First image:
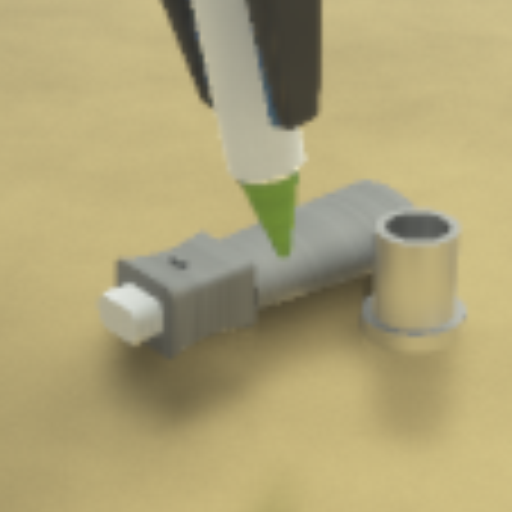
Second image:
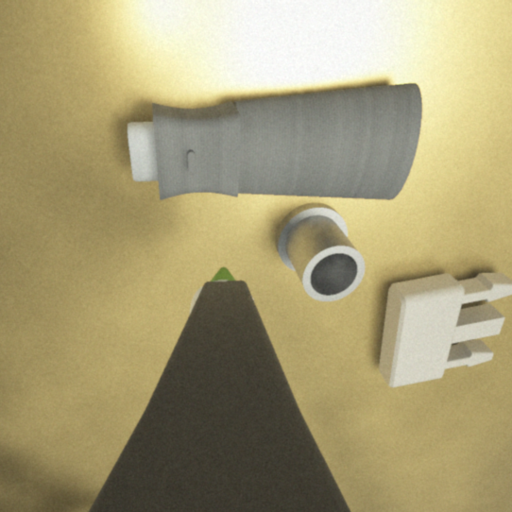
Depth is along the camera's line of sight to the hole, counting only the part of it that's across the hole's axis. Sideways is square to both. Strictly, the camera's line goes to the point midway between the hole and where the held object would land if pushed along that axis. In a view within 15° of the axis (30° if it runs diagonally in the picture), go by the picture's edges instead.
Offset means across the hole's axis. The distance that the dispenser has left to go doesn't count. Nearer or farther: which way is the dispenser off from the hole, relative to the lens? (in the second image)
Nearer

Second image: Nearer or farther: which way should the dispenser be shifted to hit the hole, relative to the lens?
Farther

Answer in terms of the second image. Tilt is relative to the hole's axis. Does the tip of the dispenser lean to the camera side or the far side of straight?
It leans to the far side, by 9°.

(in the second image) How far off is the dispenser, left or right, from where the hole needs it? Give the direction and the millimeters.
23 mm left

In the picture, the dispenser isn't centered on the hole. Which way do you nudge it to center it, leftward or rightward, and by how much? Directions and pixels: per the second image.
Rightward, 23 mm

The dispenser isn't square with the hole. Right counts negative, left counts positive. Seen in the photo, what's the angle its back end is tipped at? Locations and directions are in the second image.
5°
